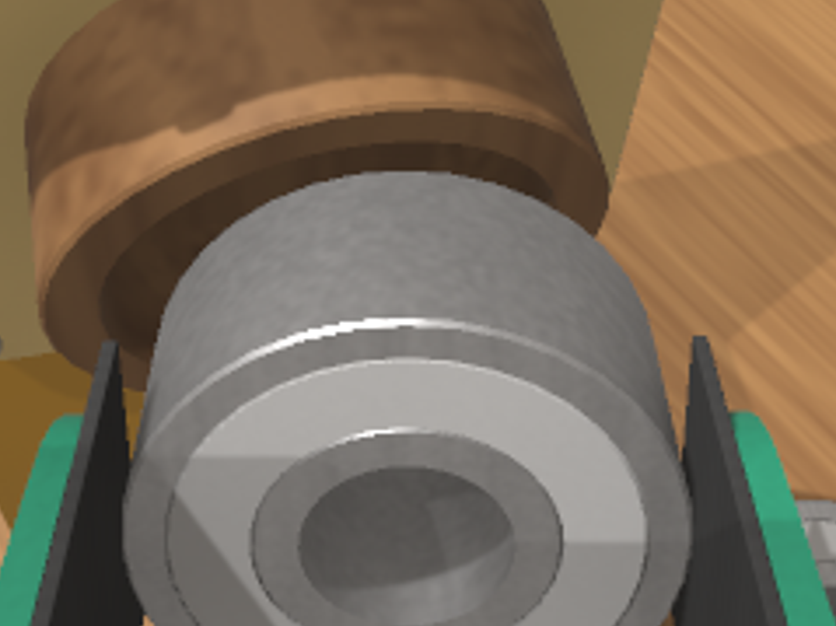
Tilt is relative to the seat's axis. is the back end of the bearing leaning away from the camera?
no

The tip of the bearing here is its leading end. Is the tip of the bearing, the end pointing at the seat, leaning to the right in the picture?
Yes

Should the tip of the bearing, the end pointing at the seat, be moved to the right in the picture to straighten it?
No

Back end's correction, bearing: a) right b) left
a

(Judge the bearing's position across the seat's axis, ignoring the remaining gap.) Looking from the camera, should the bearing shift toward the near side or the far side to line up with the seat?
Far side

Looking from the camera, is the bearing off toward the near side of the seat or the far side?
Near side

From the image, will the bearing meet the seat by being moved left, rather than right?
Yes

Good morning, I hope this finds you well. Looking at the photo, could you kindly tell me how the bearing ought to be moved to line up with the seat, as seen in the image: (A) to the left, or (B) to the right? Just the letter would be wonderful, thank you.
A
